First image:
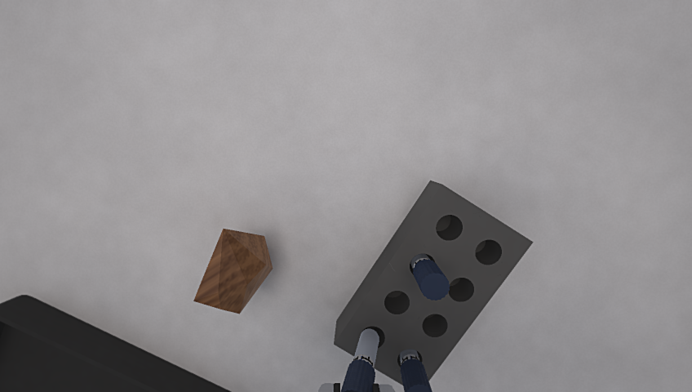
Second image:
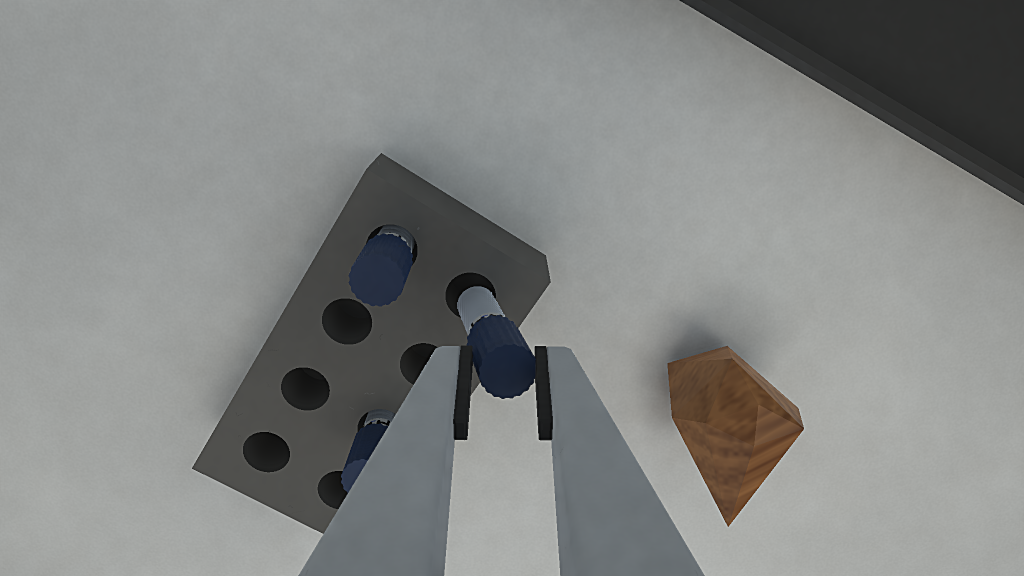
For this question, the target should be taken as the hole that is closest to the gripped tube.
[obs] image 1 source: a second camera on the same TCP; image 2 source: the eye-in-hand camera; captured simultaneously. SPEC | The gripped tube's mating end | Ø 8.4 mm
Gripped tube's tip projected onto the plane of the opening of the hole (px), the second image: [475, 301]
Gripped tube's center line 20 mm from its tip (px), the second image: [492, 337]
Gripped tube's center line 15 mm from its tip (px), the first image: [364, 360]
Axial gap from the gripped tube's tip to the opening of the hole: 0.1 cm
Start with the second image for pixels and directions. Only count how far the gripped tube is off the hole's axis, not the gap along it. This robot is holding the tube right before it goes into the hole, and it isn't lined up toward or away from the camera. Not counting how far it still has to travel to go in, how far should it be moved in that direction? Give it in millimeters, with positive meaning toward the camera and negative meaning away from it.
+1 mm
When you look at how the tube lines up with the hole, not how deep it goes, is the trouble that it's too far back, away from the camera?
Yes
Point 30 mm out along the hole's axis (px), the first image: [377, 391]
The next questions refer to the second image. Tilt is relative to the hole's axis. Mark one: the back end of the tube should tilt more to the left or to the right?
left
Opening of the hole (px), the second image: [470, 296]
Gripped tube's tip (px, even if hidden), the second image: [475, 303]
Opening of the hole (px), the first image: [372, 337]
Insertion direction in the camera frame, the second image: [-0.01, -0.34, 0.94]
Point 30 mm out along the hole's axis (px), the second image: [463, 354]
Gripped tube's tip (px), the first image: [370, 336]
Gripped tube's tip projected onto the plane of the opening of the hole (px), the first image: [369, 335]
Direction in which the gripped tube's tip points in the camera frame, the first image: [0.23, -0.16, 0.96]
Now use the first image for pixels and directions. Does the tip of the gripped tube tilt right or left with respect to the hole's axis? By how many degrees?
11° right
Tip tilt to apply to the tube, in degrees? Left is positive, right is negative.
+11°
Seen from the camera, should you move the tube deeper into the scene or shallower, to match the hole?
Deeper
